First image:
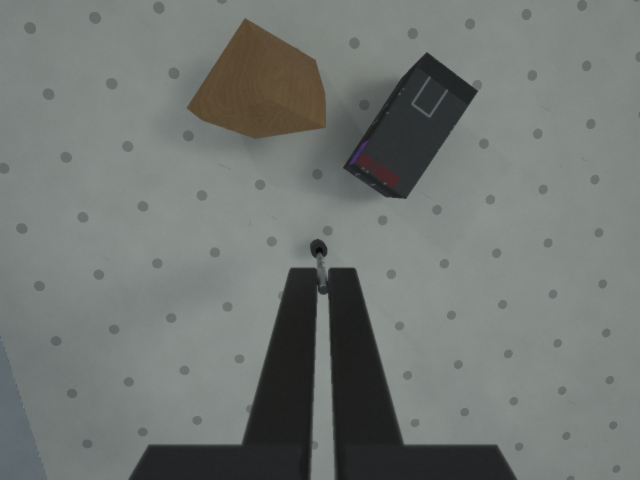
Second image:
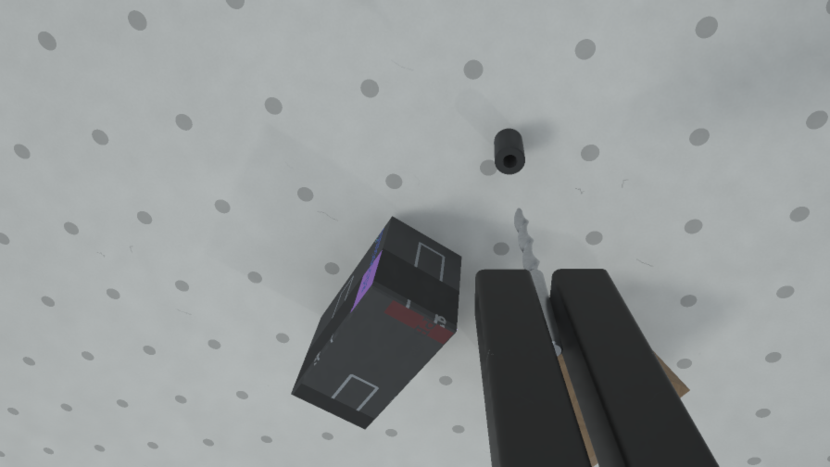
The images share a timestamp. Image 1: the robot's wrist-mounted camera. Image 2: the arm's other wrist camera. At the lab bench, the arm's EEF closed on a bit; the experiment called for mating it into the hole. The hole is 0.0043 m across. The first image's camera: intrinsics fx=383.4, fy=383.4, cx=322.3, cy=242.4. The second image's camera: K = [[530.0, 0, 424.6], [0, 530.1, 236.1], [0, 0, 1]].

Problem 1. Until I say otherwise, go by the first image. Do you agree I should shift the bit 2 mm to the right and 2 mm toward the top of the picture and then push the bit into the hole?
Not yet. That move goes the wrong way. Tilt the bit's tail end 2.9° to the right and 2.8° toward the top of the picture, pivoting on its leading end. Move the bit 2 mm to the right and 2 mm toward the bottom of the picture. Then push it straight in.
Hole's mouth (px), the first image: (319, 251)
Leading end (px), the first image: (320, 256)
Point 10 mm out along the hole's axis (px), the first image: (320, 254)
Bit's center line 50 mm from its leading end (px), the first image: (323, 288)
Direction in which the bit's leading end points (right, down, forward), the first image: [-0.03, -0.19, 0.98]
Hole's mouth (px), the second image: (509, 161)
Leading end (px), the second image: (519, 214)
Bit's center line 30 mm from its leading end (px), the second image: (535, 279)
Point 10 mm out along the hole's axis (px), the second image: (511, 175)
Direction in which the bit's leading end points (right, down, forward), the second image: [0.05, -0.49, 0.87]
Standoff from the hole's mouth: 28 mm
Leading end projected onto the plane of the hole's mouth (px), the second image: (514, 167)
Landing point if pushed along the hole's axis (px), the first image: (316, 247)
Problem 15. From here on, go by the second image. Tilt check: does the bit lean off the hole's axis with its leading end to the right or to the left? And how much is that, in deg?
Left, 3.3°
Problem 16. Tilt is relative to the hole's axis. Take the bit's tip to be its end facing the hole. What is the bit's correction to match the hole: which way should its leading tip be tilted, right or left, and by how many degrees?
Right, 3.3 degrees
